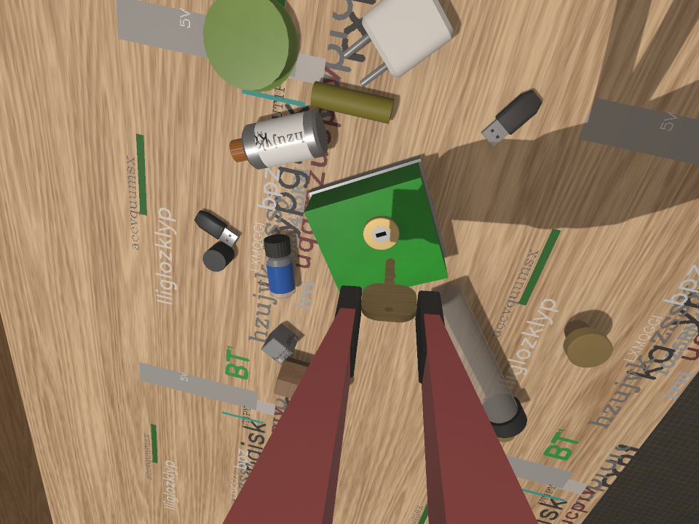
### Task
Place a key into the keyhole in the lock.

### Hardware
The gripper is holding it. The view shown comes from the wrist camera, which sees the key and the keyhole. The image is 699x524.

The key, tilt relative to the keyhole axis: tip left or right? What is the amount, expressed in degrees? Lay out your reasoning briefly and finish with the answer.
Tip at (391, 259)
50 mm back along its center line: (388, 312)
If it were straight, that would be at (389, 312)
The difference has a component of 1.3 px left
At about 2.05 px/mm, that's 1.3 / 2.05 = 0.6 mm
Its back end leans asin(0.6 / 50) = 1° that way, so its tip points right
So: 1° right
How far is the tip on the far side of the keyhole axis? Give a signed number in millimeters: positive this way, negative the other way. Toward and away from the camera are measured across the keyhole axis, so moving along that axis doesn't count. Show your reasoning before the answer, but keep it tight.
Tip at (391, 259), keyhole at (381, 234)
Gap along the axis ≈ 27.5 mm
Pushed straight in, it lands at (391, 238)
Its miss has a component of 3.2 px farther from the camera
Scale that way ≈ 1.35 px/mm
Offset = 3.2 / 1.35 = 2.4 mm
So: 2.4
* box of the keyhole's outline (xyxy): [375, 231, 386, 237]
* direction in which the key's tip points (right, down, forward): [0.12, -0.52, 0.85]
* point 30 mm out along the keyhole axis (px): (379, 258)
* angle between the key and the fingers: 1°
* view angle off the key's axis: 31°
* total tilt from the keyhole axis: 1°
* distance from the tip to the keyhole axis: 7.5 mm
